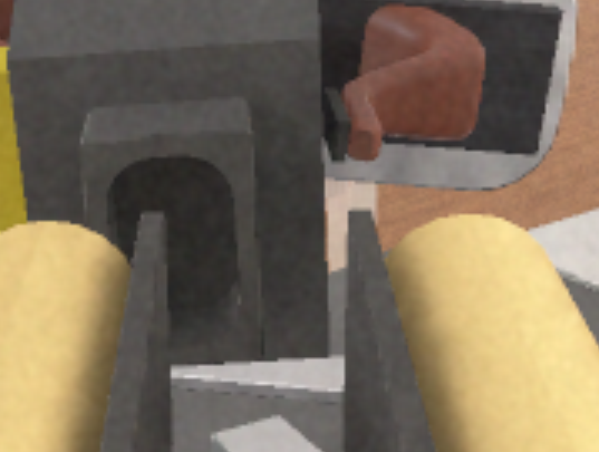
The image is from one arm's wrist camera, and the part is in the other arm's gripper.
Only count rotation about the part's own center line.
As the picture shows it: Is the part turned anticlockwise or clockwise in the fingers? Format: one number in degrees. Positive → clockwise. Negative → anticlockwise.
-9
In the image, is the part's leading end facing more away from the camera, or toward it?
toward
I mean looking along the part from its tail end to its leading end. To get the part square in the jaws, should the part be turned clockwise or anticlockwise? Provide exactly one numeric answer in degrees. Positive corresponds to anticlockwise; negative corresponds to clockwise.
+9
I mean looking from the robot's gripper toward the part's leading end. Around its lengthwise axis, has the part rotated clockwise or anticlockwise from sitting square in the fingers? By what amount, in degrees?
clockwise, 9°
